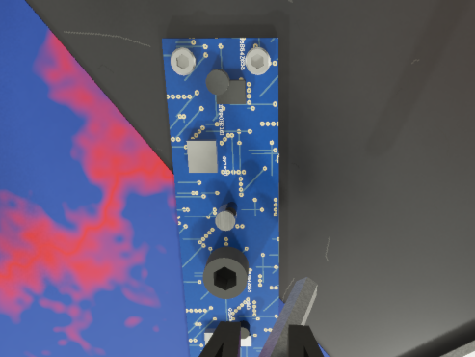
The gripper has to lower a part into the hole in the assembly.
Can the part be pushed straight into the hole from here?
Not yet. Tilt the part's back end 11° right and 2° away from the camera, pivoting on its leading end. Turn it 3° counterclockwise, as seen from its back end. Shift the part 24.7 mm left and 2.6 mm away from the camera. Then guide it straight in.
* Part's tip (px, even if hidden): [306, 287]
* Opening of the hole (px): [225, 278]
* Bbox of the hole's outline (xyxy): [213, 267, 236, 290]
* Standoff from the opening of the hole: 7.5 mm
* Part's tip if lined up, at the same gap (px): [222, 288]
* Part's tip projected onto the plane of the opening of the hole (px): [305, 277]
